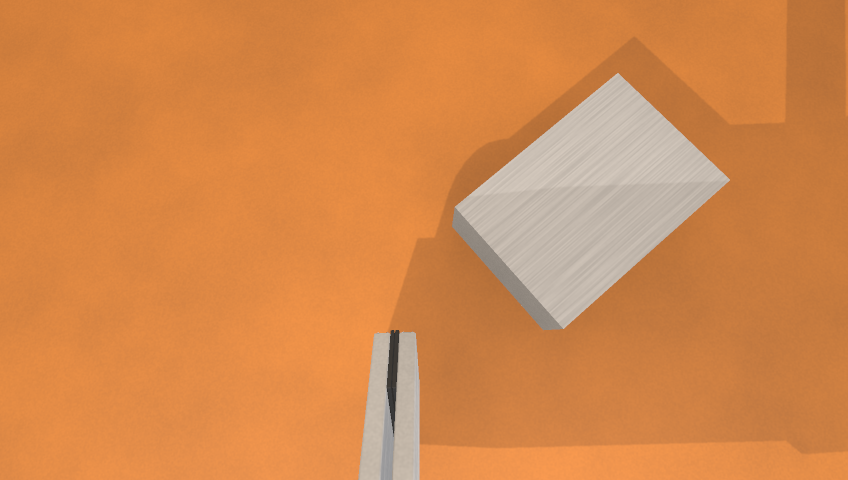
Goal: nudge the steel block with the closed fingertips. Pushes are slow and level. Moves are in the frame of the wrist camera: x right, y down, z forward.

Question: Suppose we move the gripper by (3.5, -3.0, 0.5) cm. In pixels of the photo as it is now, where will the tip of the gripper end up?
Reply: (525, 244)

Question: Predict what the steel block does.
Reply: It slides along with almost no turn.
